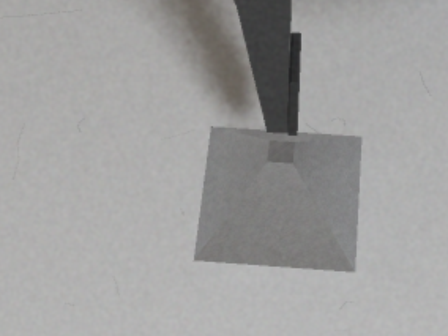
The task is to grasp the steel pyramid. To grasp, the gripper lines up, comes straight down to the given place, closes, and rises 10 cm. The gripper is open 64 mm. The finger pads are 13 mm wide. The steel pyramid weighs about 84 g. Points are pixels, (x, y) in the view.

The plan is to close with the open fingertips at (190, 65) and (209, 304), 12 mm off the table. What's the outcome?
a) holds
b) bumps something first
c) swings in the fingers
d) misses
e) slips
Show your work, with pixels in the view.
Way in: clear.
Between the pads: nothing. They close 2 mm to the side of it.
Answer: d
